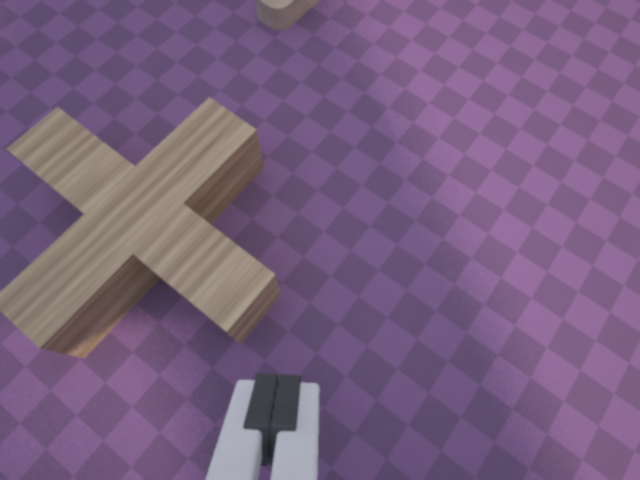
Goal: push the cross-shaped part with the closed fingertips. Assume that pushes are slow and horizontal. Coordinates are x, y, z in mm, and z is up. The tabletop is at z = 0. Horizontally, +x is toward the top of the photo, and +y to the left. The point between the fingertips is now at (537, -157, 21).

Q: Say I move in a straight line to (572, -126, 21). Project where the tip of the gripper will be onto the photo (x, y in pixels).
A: (184, 275)

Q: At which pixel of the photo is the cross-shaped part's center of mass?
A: (148, 224)

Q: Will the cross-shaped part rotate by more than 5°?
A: No.

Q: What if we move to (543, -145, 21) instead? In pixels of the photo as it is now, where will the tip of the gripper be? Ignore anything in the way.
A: (240, 369)
